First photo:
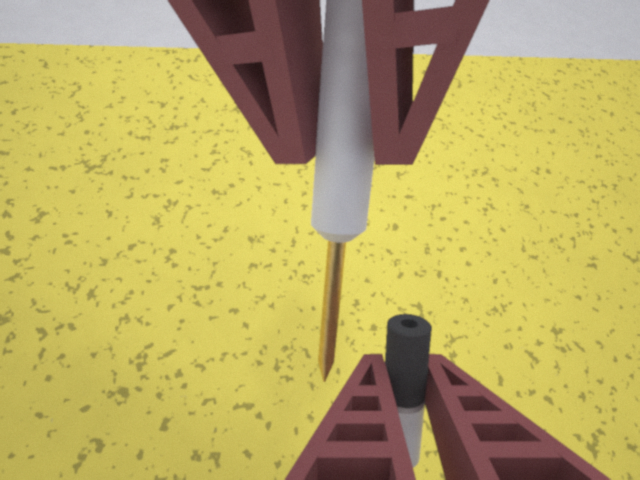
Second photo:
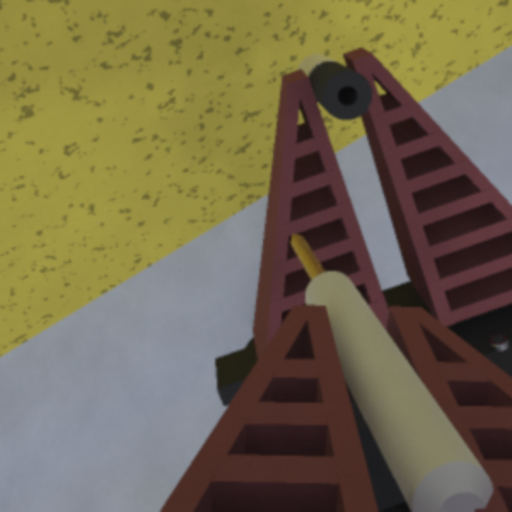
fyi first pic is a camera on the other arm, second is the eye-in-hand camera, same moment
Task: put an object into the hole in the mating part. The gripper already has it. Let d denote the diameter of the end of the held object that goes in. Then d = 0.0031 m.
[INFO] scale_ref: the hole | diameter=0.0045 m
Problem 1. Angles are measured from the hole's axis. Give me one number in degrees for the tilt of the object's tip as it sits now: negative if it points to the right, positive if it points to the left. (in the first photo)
+5°

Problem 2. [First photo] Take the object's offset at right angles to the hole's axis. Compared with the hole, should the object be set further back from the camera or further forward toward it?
Further back

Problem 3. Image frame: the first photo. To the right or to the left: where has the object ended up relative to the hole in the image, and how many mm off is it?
To the left, 17.8 mm
